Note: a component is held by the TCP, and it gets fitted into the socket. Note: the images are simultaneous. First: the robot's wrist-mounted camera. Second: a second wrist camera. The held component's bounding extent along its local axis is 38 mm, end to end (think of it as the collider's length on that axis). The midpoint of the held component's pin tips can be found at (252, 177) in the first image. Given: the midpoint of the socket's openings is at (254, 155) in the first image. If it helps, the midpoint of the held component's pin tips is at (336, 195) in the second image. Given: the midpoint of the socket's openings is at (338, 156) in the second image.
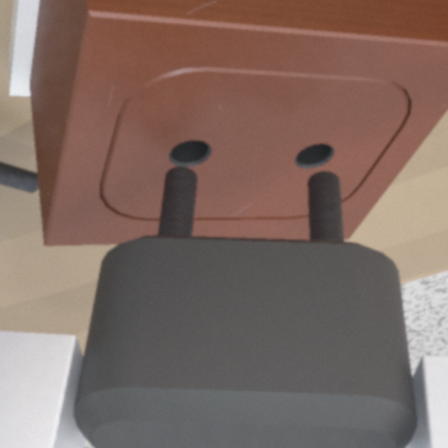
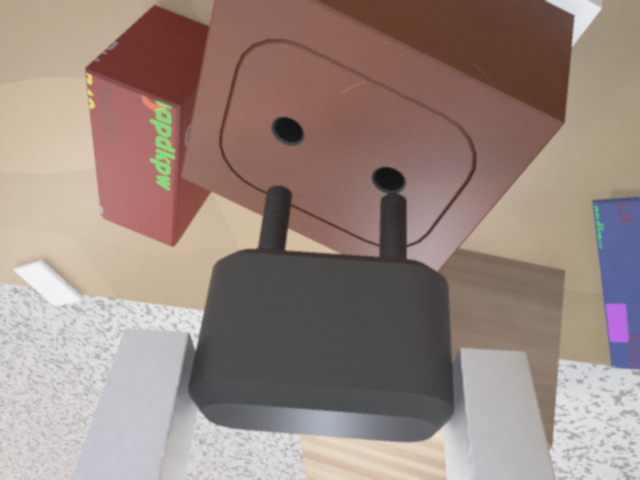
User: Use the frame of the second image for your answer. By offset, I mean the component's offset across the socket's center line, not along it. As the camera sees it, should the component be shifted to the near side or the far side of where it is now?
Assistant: the near side

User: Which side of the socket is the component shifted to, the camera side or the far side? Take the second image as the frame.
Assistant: The far side, 2.7 mm.

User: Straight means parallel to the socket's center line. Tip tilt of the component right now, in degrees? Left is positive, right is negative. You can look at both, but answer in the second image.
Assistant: +16°

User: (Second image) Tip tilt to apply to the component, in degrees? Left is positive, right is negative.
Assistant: -16°

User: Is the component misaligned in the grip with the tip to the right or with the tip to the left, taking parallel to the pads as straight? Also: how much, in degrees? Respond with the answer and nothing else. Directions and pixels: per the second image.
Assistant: 1° right

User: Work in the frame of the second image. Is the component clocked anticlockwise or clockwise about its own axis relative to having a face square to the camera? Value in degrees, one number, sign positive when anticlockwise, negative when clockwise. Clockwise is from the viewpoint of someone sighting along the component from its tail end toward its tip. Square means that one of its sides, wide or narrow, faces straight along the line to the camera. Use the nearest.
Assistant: 1

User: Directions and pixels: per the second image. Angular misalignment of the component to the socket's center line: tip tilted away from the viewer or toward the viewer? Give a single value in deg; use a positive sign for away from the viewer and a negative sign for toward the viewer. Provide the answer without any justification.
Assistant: -5

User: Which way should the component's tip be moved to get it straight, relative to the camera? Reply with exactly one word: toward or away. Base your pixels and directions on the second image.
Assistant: away

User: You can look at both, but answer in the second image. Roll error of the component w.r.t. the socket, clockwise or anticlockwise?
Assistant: anticlockwise
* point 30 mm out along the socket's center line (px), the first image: (307, 350)
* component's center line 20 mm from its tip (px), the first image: (248, 301)
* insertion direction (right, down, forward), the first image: [-0.21, -0.83, 0.51]
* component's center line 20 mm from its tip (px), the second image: (328, 301)
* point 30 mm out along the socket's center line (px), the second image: (274, 289)
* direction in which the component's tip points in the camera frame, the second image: [0.08, -0.83, 0.55]
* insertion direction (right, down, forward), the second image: [0.31, -0.70, 0.64]
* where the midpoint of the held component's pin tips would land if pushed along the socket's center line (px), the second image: (346, 173)
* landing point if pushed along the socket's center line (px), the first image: (243, 142)

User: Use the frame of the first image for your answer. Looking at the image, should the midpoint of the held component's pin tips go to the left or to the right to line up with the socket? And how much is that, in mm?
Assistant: 1.0 mm right

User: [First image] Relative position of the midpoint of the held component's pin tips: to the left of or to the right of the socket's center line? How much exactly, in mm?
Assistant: 1.0 mm left

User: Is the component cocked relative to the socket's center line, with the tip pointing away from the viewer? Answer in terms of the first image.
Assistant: yes

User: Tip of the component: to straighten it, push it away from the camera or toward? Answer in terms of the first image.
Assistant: Toward
